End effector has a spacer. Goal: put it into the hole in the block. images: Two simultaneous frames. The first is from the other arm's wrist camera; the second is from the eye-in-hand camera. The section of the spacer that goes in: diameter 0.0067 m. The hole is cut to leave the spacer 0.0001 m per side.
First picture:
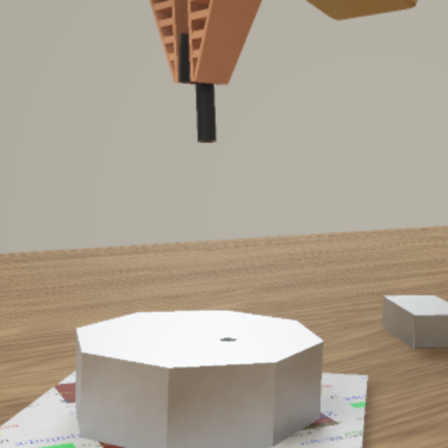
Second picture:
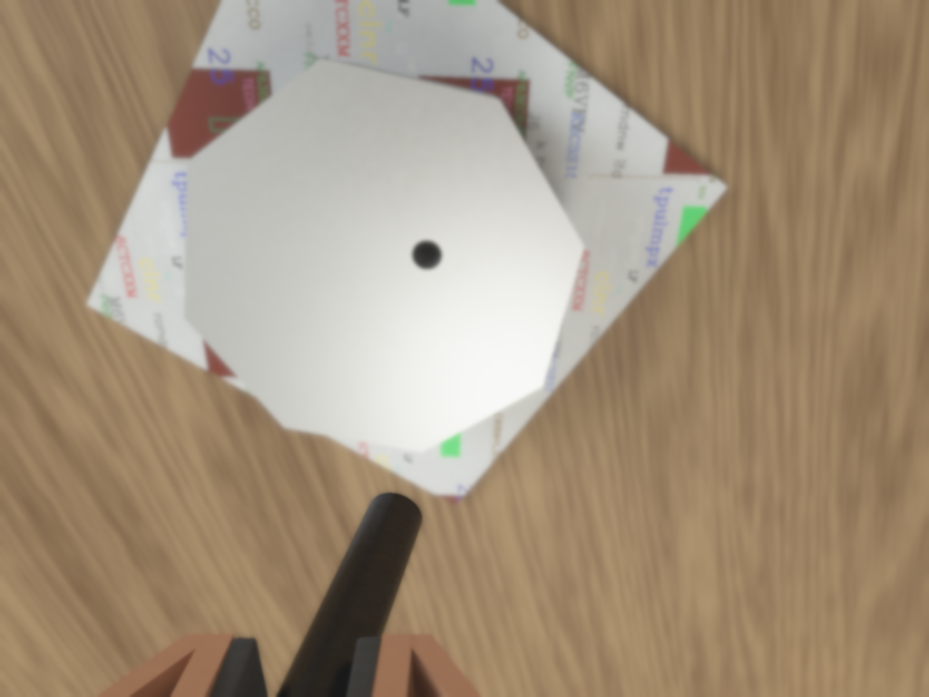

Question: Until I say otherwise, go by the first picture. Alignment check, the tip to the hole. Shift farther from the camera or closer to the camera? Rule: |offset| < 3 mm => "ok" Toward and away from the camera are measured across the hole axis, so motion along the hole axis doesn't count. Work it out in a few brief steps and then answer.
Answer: The first picture: tip at x=207, y=141, hole at x=228, y=339
The second picture: tip at x=395, y=515, hole at x=427, y=255
Let g be the gap along the axis, d the offset away from the first picture's camera, and s the offset to the right in the first picture
s ≈ -9.8 mm
In the first picture it looks 70.4 mm out along the axis: 0.97 g + 0.23 d = 70.4
In the second picture it looks 2.6 mm across the axis (right is positive): -0.98 d + 0.19 s = 2.6
Solving: g = 73.7 mm, d = -4.6 mm
Answer: farther

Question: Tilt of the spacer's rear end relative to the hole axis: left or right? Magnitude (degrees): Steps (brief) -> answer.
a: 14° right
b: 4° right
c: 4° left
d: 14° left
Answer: Tip at x=207, y=141
20 mm back along its center line: x=204, y=86
If it were straight, that would be at x=208, y=85
The difference has a component of 3.9 px left
At about 2.85 px/mm, that's 3.9 / 2.85 = 1.4 mm
Its rear end leans asin(1.4 / 20) = 4° that way, so its tip points right
Answer: c

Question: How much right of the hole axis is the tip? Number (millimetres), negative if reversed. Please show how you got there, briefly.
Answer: Tip at x=207, y=141, hole at x=228, y=339
Gap along the axis ≈ 73.5 mm
Pushed straight in, it lands at x=201, y=342
Its miss has a component of 27.0 px left
Scale that way ≈ 2.75 px/mm
Offset = 27.0 / 2.75 = 9.8 mm
Answer: -9.8

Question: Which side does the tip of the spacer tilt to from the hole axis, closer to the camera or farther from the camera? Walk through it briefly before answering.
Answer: If it were straight, the spacer would be seen about 89° from end-on
It's seen about 98° from end-on
Its rear end leans 98 - 89 = 9° farther from the camera, so its tip points closer to the camera
Answer: closer

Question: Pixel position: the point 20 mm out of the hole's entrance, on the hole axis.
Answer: x=229, y=286

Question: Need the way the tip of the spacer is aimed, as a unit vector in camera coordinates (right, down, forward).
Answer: [0.05, 1.00, -0.05]

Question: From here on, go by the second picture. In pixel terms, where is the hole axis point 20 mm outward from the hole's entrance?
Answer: x=421, y=283

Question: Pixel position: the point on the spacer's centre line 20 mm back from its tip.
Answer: x=332, y=666

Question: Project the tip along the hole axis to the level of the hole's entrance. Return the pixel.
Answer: x=429, y=300

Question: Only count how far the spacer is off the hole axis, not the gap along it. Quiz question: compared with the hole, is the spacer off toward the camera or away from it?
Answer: Away from it

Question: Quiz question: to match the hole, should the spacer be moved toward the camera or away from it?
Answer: Toward it
